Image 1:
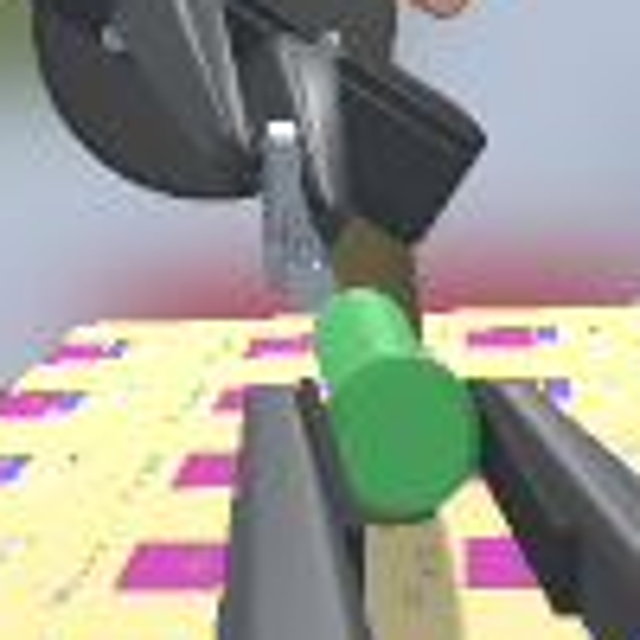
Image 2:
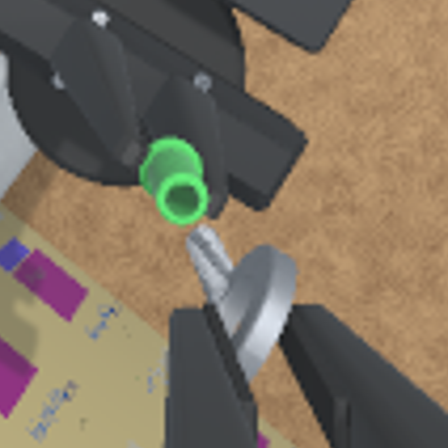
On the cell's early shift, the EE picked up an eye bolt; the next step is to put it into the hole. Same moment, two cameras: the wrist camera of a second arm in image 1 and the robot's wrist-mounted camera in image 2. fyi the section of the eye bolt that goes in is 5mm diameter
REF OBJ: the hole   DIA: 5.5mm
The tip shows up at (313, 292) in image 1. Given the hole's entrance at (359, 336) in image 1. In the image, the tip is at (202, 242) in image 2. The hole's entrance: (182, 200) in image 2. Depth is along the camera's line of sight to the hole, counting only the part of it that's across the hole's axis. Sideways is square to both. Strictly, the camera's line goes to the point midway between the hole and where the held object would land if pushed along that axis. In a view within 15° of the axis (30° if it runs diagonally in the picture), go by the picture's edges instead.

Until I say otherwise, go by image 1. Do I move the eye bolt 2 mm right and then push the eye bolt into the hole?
Yes. It's already straight, so go ahead.
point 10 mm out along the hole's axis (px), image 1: (344, 303)
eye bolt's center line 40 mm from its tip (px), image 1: (277, 194)
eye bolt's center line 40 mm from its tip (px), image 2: (247, 341)
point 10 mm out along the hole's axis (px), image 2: (189, 216)
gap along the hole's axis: 17 mm
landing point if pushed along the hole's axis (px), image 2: (190, 212)
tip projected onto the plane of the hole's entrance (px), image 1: (335, 349)
